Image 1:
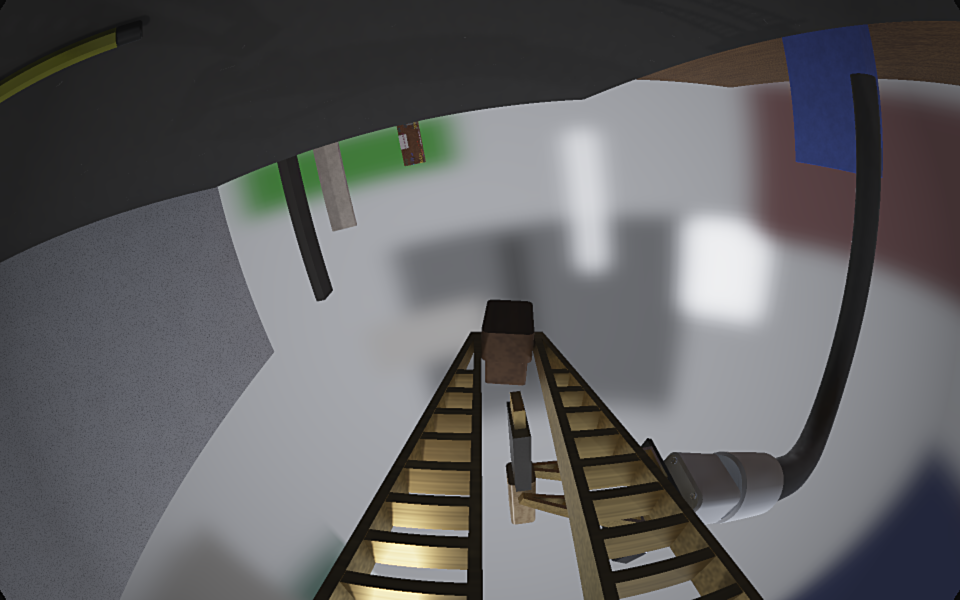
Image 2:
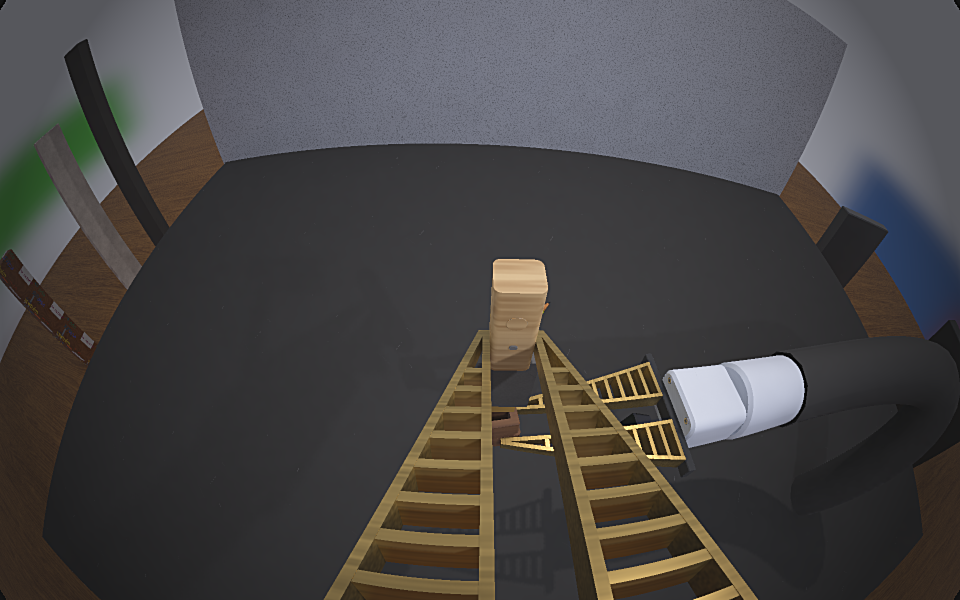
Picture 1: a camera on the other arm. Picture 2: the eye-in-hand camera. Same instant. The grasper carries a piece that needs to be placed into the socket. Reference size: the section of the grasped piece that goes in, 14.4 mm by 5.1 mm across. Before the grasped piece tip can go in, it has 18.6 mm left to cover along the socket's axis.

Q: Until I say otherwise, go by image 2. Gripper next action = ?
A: Tilt the piece's tail end 6° away from the camera, pivoting on its tip. Twist it 9° counterclockwise, as seen from its tail end. Move the piece 2 mm left and 5 mm away from the camera. Then push it straight in.
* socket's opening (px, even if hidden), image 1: [506, 366]
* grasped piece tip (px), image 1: [517, 400]
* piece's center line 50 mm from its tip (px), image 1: [520, 468]
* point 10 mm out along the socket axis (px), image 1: [505, 385]
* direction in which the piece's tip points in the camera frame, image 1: [-0.10, -0.91, -0.41]
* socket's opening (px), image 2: [496, 415]
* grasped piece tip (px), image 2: [500, 408]
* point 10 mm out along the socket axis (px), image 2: [497, 407]
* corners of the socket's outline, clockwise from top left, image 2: [482, 412], [508, 409], [510, 418], [484, 421]
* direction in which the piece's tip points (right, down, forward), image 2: [-0.01, 0.67, 0.74]
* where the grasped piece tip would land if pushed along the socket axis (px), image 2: [498, 423]
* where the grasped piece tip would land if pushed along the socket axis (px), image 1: [520, 367]
